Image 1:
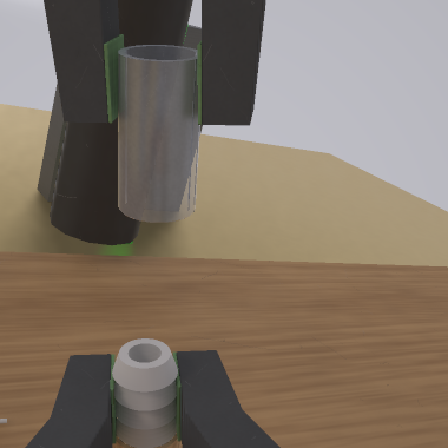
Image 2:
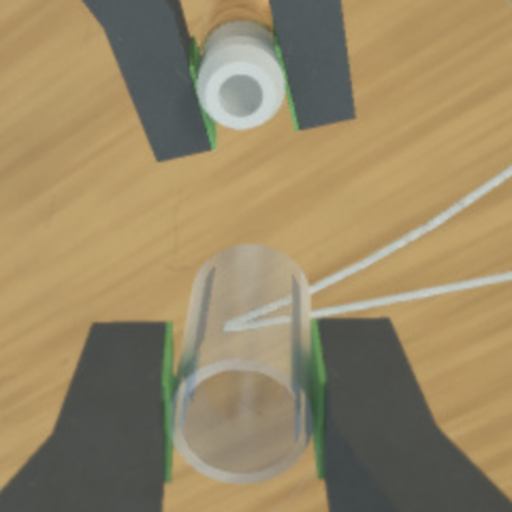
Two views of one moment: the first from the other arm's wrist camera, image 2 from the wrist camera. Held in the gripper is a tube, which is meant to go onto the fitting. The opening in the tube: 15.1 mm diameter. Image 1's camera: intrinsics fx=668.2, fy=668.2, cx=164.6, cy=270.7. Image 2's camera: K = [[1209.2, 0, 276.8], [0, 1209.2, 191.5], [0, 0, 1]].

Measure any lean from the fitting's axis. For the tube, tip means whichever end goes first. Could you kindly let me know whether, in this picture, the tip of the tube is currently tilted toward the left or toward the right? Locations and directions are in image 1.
The tip is tilted toward the left.
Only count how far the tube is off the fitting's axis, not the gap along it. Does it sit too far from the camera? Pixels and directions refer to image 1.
Yes.
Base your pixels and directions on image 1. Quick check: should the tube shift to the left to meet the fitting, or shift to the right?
It should shift to the left.
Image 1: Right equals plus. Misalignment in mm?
3.2 mm
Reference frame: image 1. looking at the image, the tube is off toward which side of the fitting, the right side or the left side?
the right side
